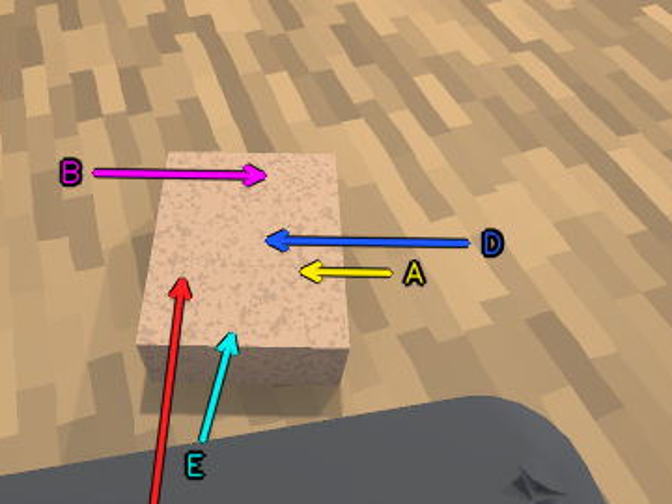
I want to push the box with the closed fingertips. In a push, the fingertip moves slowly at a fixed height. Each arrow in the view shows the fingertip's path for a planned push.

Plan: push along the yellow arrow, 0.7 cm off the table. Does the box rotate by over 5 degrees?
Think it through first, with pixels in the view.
The push goes from (388, 272) to (303, 271).
In the view, it goes mostly left.
The center of mass is at (248, 260). Projected to the push's height, it's at (249, 270).
The push's line passes through the center of mass.
Pushing left, through the center of mass, slides it with almost no turn.
Answer: No
